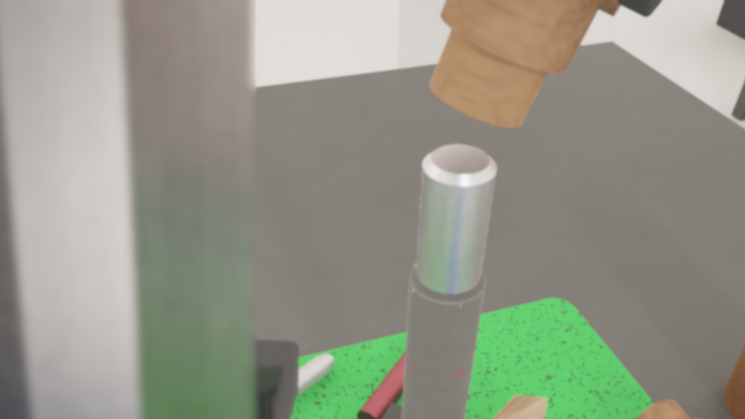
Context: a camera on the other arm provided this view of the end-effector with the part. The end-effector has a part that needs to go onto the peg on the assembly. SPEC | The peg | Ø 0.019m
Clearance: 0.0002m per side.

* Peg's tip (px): [460, 158]
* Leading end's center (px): [476, 103]
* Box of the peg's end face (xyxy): [430, 144, 489, 174]
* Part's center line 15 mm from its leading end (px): [502, 44]
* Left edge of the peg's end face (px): [431, 156]
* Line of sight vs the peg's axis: 60.2 degrees
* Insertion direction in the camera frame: [-0.02, 0.74, 0.68]
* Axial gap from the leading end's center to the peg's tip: 11.4 mm
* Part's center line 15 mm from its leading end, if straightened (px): [483, 43]
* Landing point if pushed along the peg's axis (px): [471, 144]
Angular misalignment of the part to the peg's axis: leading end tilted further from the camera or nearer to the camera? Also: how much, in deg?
8.3 degrees nearer
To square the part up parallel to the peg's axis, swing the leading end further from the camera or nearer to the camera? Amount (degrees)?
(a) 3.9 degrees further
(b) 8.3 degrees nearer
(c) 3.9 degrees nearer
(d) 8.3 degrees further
d
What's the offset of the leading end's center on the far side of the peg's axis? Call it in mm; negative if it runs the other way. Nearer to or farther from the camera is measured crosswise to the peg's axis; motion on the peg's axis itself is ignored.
8.0
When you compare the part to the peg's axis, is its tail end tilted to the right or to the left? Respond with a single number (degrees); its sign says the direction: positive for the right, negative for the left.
17.9
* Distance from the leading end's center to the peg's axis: 8.4 mm
